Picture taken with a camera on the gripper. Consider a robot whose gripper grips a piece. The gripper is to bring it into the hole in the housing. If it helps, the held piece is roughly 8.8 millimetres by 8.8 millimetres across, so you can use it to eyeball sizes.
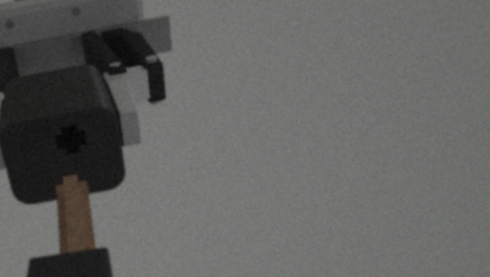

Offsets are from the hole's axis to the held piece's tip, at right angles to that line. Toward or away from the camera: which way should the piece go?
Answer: Toward the camera
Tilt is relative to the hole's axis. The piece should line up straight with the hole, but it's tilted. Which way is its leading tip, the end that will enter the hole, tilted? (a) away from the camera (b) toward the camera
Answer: b
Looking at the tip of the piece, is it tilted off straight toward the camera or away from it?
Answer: Toward
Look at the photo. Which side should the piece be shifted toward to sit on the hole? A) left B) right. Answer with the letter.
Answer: B
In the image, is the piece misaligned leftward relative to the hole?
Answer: Yes
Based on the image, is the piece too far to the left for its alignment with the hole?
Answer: Yes
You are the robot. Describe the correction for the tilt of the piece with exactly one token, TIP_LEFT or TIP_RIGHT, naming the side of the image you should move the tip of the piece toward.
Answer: TIP_LEFT
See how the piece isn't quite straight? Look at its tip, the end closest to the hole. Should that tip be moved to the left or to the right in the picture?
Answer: Left
